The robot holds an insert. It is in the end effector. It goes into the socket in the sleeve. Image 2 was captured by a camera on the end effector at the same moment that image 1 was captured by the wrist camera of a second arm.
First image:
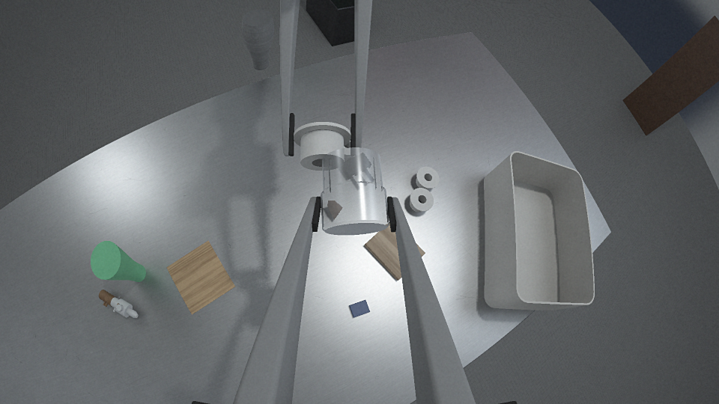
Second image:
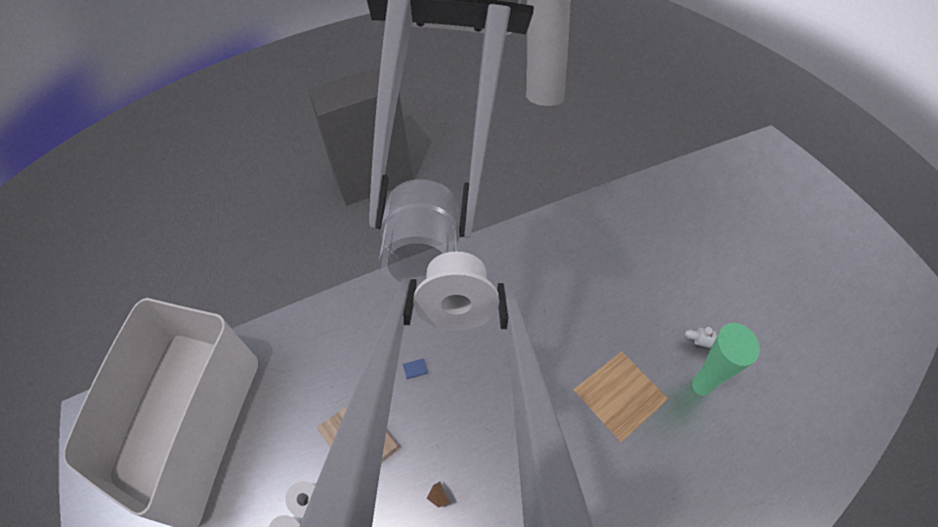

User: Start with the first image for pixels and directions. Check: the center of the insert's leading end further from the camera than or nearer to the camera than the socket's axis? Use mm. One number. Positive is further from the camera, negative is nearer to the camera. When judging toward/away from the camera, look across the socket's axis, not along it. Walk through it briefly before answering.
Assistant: The first image: leading end at (322, 162), socket at (351, 159)
The second image: leading end at (456, 273), socket at (417, 266)
Let g be the gap along the axis, d the offset away from the first image's camera, and s the offset to the right in the first image
s ≈ -16.5 mm
In the first image it looks -0.5 mm out along the axis: 0.92 g - 0.39 d - 0.02 s = -0.5
In the second image it looks 2.1 mm out along the axis: 0.71 g + 0.71 d + 0.03 s = 2.1
Solving: g = 0.5 mm, d = 3.2 mm
Final answer: 3.2
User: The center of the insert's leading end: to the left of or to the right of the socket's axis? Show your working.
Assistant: Leading end at (322, 162), socket at (351, 159)
Gap along the axis ≈ 0.5 mm
Pushed straight in, it lands at (322, 163)
Its miss has a component of 28.8 px to the left
Scale that way ≈ 1.75 px/mm
Offset = 28.8 / 1.75 = 16.5 mm
Final answer: left
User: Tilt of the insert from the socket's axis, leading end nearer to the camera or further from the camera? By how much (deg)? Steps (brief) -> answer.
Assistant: Leading end at (322, 162)
10 mm back along its center line: (322, 147)
If it were straight, that would be at (321, 147)
The difference has a component of 0.1 px nearer to the camera
At about 0.73 px/mm, that's 0.1 / 0.73 = 0.1 mm
Its rear end leans asin(0.1 / 10) = 1° that way, so its leading end points further from the camera
Final answer: further, 1°
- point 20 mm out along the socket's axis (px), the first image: (348, 129)
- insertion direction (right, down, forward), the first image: [0.07, 0.96, -0.26]
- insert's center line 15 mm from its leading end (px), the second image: (456, 299)
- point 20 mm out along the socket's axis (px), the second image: (415, 302)
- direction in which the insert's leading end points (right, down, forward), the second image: [-0.02, -0.70, 0.72]
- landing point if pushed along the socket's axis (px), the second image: (456, 272)
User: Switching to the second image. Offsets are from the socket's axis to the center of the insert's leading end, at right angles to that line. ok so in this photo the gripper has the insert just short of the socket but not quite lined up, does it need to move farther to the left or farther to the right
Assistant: farther to the left
